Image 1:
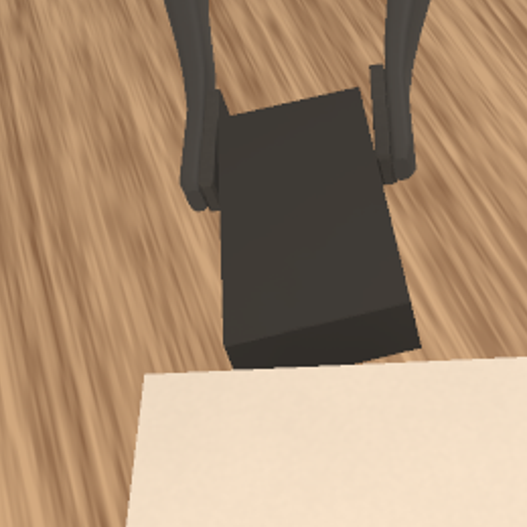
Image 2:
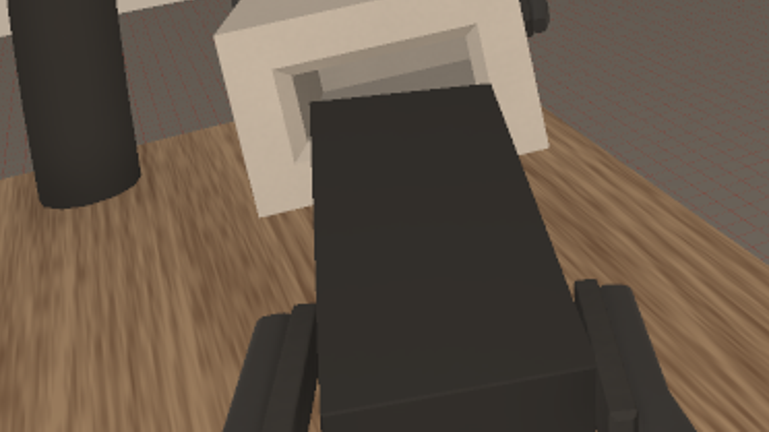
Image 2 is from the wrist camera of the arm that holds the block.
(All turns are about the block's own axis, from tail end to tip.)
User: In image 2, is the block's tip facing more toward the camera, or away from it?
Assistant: Away
